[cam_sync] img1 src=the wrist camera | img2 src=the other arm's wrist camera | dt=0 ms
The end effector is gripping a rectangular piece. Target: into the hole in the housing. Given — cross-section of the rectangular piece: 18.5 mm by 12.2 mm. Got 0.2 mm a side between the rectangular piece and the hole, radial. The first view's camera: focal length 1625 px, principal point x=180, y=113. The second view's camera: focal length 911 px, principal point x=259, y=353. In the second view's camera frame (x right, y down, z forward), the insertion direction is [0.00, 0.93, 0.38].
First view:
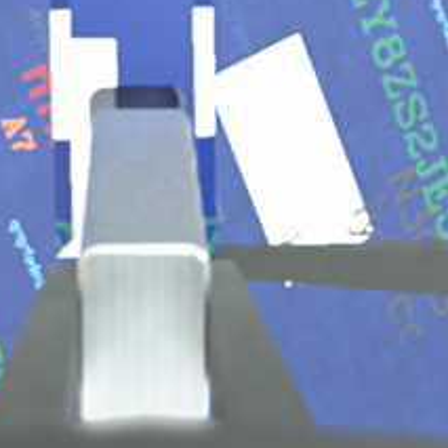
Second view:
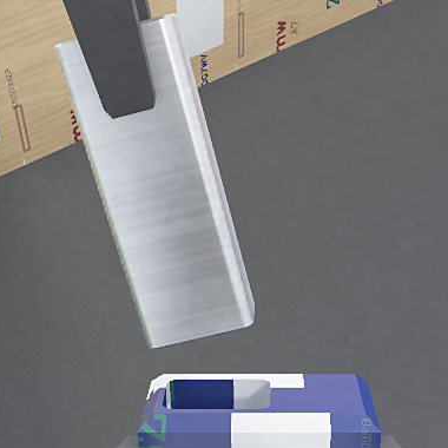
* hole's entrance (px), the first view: x=137, y=157
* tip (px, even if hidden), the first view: x=140, y=180
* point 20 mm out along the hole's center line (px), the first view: x=141, y=164
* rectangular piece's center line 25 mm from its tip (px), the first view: x=141, y=249
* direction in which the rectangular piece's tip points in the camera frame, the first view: [-0.03, -0.26, 0.97]
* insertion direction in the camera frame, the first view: [-0.05, -0.02, 1.00]
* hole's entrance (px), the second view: x=217, y=393
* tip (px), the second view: x=203, y=327
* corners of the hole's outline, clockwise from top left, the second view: x=167, y=379, x=270, y=379, x=271, y=408, x=161, y=408
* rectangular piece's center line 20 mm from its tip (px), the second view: x=170, y=216
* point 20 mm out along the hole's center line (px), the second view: x=215, y=286
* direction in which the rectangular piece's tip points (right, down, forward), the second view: [0.24, 0.91, 0.34]
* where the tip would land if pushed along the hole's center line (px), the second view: x=204, y=393
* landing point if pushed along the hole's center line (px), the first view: x=138, y=175
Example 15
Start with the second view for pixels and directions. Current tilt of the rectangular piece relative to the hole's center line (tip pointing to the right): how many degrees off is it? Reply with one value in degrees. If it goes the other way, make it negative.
+14
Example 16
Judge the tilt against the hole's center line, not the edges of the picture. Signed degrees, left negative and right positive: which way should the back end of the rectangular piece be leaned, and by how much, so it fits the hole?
+14°
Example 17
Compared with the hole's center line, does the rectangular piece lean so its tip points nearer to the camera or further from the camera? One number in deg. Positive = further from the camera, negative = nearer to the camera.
-2
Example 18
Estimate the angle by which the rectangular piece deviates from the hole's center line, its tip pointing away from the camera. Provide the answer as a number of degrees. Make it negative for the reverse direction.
-2
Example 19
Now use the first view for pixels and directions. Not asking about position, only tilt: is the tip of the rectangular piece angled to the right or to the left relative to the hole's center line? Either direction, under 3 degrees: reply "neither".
neither
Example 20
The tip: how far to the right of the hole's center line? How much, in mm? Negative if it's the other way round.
+0.1
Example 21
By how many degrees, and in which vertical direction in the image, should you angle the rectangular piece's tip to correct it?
14° down
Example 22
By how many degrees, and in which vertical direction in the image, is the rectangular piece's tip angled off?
14° up
